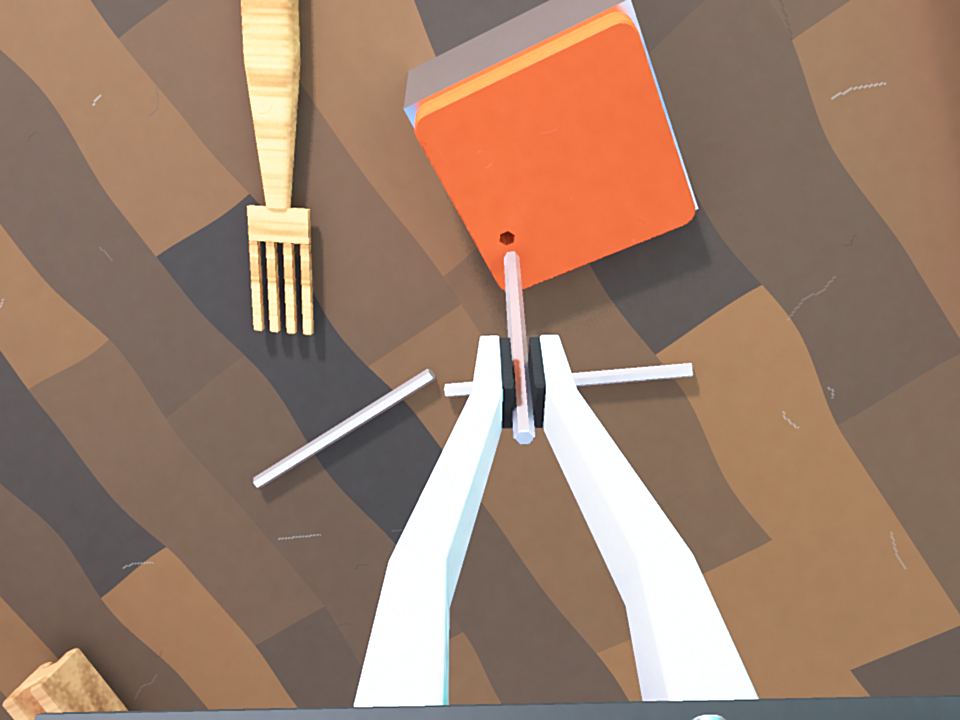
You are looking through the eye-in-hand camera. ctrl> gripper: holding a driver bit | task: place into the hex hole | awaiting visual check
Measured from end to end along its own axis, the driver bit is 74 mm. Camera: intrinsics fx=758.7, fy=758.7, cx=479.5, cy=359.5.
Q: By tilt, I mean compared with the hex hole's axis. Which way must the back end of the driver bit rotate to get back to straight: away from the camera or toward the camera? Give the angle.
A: Away from the camera, 4°

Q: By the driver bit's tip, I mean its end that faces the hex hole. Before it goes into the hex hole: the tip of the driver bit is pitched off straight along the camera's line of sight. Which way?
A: Away from the lens

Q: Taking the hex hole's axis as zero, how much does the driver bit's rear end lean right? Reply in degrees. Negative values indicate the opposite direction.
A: -1

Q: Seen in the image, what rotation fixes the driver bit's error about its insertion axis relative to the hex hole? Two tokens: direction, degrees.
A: anticlockwise 20

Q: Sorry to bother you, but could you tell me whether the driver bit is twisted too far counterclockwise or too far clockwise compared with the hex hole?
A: Clockwise

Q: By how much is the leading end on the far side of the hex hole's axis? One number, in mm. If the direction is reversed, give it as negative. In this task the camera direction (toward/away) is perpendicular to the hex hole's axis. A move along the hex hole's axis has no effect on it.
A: 5.6

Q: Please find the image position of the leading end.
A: (511, 257)

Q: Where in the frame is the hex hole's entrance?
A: (507, 238)

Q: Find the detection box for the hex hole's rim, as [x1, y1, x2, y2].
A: [499, 231, 514, 245]

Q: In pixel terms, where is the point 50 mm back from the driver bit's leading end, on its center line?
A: (519, 365)

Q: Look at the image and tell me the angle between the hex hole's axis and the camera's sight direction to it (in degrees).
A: 31 degrees

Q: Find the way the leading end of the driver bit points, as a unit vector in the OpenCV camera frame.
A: [0.00, -0.59, 0.81]

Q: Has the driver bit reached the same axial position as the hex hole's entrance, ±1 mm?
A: Yes

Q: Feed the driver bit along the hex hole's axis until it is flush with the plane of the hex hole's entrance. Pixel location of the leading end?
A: (511, 255)
